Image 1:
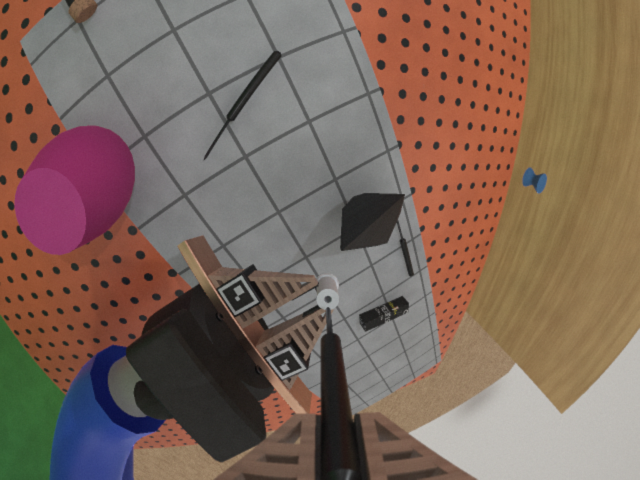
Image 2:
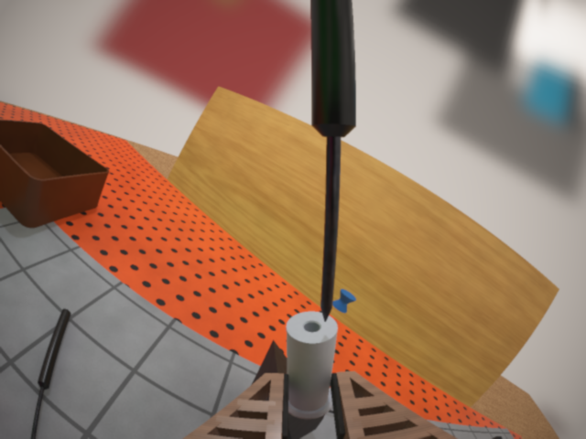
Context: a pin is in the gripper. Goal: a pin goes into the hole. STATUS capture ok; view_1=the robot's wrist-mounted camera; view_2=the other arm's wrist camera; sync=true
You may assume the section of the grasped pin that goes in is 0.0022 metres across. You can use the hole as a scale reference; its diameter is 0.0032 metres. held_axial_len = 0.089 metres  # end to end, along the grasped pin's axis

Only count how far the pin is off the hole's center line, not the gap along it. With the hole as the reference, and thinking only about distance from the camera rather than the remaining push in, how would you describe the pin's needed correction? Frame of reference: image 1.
Closer to the camera
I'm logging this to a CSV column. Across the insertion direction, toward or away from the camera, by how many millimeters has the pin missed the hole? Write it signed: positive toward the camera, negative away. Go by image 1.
-2.7
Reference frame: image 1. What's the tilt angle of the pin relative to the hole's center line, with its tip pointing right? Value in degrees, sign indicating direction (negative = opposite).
0.0
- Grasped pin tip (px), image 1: (327, 307)
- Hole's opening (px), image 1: (327, 299)
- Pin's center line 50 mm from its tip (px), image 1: (332, 367)
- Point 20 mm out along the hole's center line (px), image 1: (329, 316)
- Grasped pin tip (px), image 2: (325, 321)
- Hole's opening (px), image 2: (312, 326)
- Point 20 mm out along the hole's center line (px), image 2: (315, 228)
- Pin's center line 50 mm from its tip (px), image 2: (332, 26)
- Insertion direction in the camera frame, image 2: [0.00, 0.96, 0.27]
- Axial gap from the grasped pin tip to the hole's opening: 2.3 mm
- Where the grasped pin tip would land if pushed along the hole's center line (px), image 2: (324, 330)
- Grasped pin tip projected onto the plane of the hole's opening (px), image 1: (327, 305)
